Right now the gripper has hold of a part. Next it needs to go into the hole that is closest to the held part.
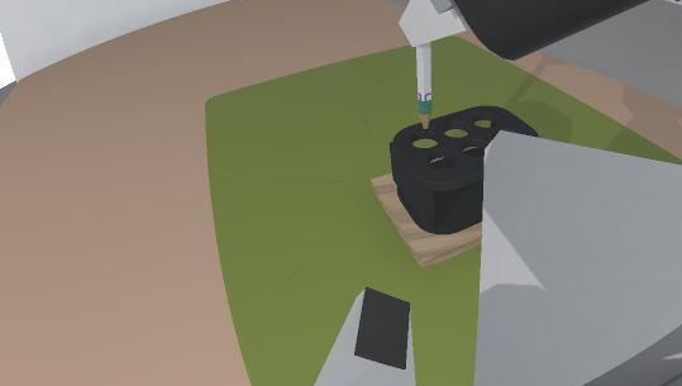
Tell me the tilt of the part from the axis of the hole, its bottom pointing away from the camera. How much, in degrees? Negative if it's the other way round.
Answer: 0
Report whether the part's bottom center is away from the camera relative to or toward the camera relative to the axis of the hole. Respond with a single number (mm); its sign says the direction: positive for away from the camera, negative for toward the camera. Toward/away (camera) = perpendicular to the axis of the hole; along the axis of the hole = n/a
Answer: -1
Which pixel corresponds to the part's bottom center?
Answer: [425, 133]
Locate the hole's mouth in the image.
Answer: [424, 139]
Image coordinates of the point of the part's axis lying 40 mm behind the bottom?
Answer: [424, 64]
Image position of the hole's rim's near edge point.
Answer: [424, 147]
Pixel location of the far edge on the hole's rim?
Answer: [424, 131]
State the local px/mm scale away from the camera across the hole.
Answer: 1.1
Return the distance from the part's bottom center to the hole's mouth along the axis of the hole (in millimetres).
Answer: 4 mm
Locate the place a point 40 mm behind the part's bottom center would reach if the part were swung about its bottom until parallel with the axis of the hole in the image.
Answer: [423, 64]
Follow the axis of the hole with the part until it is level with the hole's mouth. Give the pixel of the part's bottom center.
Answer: [426, 139]
